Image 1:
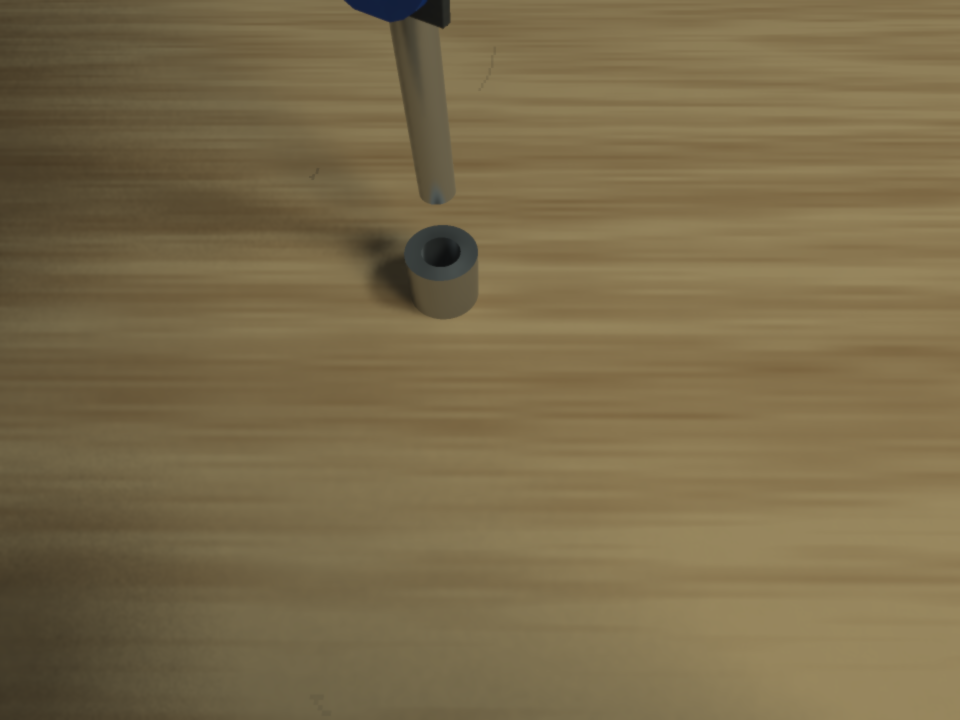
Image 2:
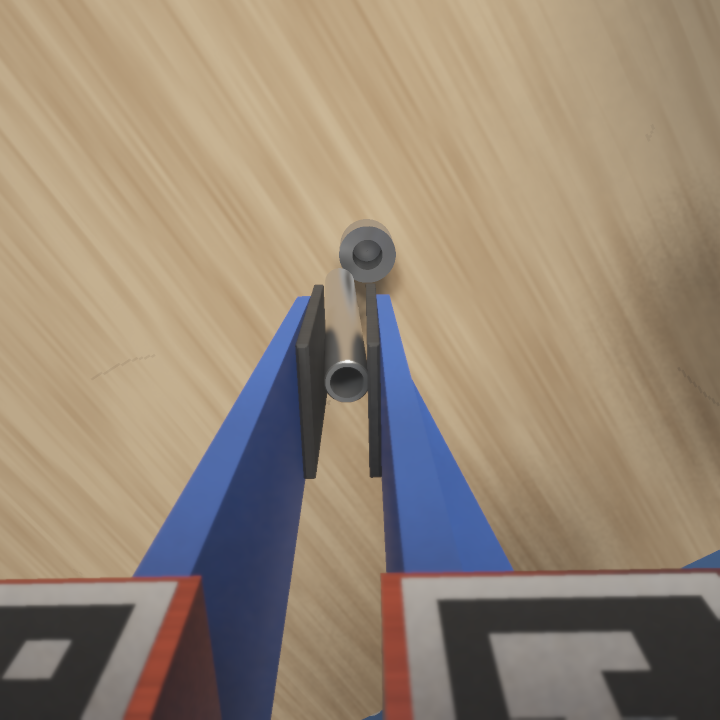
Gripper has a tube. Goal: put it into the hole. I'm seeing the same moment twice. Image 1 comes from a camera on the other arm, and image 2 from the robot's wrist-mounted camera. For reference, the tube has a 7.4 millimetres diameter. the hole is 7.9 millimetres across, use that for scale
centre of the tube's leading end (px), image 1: (437, 191)
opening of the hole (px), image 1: (441, 252)
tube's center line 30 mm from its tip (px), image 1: (417, 49)
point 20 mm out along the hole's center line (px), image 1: (434, 174)
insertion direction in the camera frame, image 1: [0.01, 0.53, 0.85]
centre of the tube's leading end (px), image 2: (339, 282)
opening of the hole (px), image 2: (367, 254)
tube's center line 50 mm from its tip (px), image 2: (345, 356)
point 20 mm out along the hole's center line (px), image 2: (369, 272)
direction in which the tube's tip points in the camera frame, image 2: [-0.05, -0.37, 0.93]
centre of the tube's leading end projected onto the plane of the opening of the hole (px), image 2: (340, 275)
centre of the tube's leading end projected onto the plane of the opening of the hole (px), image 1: (439, 219)
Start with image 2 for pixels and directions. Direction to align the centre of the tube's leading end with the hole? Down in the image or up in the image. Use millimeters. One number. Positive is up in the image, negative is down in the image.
+5.4
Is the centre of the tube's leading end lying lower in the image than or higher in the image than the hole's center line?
lower
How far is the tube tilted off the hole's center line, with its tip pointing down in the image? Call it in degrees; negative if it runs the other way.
-1
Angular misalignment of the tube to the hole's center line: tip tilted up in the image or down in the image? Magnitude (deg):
up, 1 deg
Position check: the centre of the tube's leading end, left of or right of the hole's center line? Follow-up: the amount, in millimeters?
left, 7.2 mm
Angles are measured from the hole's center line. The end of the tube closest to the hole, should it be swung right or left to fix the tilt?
It should be swung right.
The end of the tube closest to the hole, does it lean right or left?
It leans left.
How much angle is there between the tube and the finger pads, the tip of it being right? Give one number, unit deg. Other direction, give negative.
-3
